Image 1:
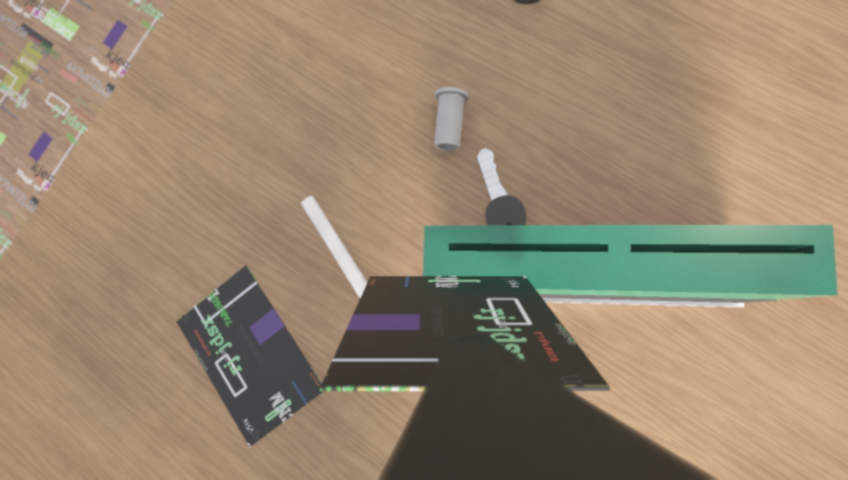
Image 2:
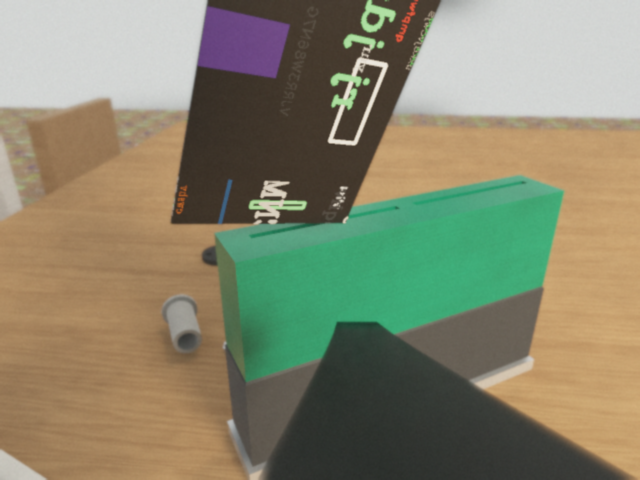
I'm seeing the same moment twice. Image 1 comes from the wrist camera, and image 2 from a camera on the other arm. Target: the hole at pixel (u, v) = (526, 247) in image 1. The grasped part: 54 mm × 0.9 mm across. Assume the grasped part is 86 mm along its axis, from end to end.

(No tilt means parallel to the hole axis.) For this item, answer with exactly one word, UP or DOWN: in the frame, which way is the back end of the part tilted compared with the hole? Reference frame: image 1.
DOWN
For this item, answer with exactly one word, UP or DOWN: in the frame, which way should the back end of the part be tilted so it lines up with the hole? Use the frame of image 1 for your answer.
UP
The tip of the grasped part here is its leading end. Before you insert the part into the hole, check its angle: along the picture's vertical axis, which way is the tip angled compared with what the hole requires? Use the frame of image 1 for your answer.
Up
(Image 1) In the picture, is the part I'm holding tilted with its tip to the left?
Yes
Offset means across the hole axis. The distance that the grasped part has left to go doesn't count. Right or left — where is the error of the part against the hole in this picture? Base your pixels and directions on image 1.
Left
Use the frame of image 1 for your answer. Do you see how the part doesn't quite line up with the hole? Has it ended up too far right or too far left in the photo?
It's ended up too far left.
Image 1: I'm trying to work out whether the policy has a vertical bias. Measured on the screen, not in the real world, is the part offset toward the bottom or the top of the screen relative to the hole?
Bottom
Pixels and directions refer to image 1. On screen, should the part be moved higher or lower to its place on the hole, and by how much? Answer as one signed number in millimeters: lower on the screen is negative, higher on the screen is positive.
+10.9 mm
